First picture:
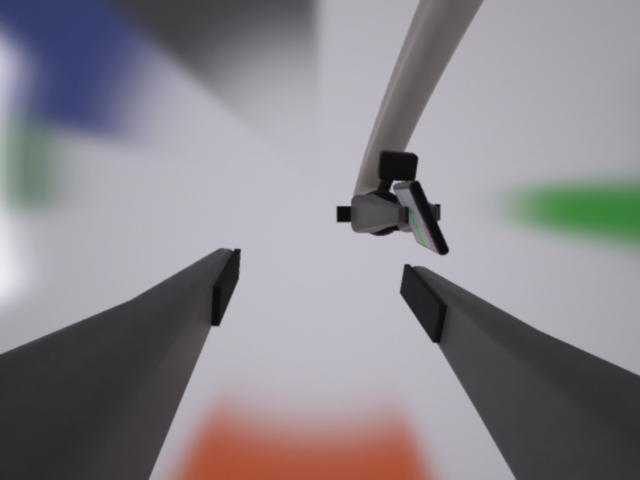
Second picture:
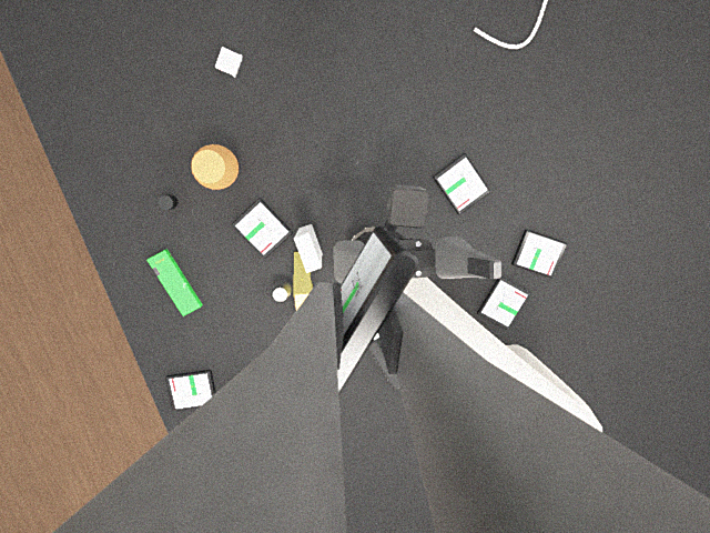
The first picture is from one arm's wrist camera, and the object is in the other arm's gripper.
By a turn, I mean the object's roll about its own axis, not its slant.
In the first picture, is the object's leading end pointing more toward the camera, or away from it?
toward

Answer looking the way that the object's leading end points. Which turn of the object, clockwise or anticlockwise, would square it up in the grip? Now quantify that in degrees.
24° anticlockwise

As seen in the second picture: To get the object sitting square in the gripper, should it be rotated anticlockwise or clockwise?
anticlockwise

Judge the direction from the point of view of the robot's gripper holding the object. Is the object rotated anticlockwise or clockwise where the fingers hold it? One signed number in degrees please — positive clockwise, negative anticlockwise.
24

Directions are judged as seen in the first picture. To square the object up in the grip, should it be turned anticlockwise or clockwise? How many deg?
24° clockwise
